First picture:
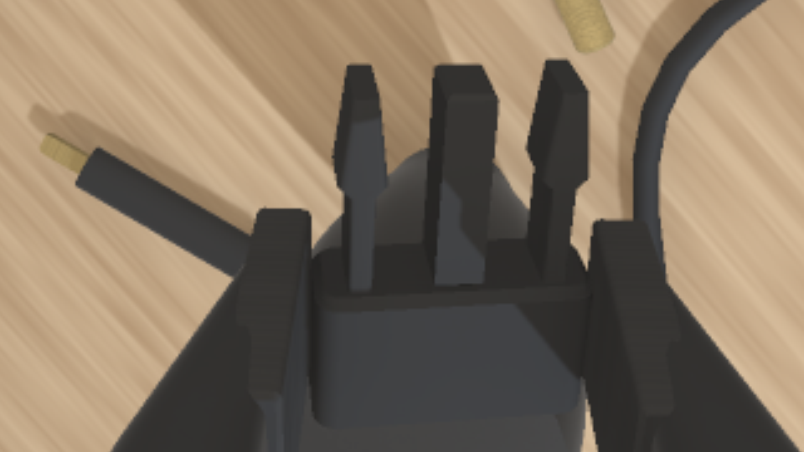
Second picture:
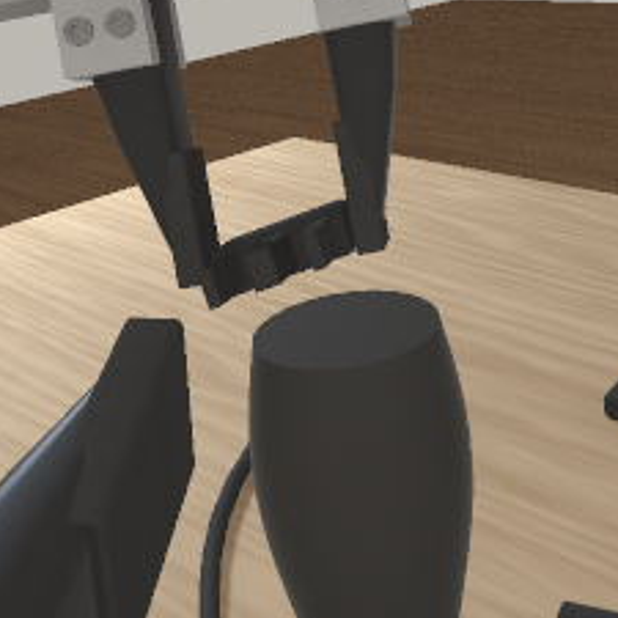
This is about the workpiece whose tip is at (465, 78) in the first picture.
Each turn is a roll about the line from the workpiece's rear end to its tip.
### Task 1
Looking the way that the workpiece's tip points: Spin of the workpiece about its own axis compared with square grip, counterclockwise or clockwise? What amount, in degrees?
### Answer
Clockwise, 9 degrees

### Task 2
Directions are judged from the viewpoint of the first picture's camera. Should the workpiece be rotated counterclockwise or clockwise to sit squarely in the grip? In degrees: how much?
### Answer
Clockwise, 9 degrees

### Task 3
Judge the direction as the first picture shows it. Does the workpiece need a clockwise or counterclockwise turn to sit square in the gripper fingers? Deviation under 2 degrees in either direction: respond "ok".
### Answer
Clockwise

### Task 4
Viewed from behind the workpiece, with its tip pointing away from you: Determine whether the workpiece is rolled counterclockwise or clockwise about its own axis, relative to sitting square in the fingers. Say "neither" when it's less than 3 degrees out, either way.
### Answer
Clockwise
